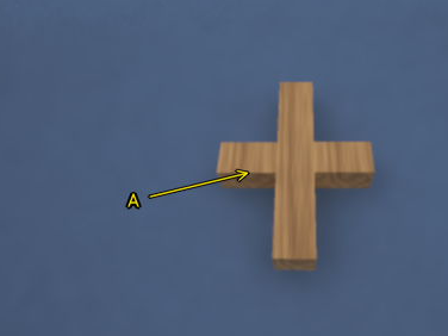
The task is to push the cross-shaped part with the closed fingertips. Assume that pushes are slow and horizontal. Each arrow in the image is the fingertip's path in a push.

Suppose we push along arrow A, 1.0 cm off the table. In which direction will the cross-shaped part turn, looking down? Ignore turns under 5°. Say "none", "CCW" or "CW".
none
